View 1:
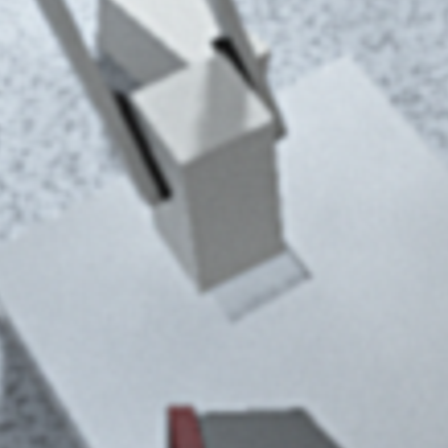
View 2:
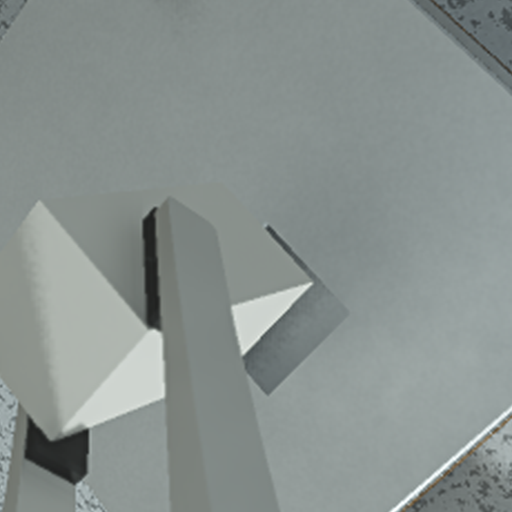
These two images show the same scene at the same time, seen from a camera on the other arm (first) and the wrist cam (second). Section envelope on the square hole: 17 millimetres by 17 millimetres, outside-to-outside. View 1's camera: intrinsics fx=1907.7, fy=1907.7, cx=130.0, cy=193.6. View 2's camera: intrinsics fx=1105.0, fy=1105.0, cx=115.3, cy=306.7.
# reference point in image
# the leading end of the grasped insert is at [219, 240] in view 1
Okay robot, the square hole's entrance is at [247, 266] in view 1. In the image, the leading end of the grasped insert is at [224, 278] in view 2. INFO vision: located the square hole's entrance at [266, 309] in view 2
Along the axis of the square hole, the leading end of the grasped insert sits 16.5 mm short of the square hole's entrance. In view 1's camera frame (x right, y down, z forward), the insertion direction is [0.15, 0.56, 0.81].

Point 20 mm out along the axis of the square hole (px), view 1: [235, 204]
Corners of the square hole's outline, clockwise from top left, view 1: [184, 256], [263, 212], [312, 277], [231, 323]
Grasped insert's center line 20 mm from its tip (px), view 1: [209, 169]
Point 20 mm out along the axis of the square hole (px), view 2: [196, 324]
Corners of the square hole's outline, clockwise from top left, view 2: [265, 221], [350, 312], [267, 396], [189, 307]
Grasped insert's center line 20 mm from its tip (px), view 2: [136, 300]
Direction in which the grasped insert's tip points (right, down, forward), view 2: [0.56, -0.14, 0.82]
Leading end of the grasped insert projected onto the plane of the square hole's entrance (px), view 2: [279, 270]
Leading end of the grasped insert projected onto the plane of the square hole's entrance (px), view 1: [229, 290]

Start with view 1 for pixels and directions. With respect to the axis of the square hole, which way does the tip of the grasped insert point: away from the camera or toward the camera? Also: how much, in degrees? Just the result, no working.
2.2° toward

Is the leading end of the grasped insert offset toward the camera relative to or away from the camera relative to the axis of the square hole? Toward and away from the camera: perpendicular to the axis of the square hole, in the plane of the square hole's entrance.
Toward

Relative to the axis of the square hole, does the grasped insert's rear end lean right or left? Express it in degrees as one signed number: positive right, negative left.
2.4

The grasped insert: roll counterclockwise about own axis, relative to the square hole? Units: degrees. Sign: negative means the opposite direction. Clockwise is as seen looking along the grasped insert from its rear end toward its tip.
-1.0
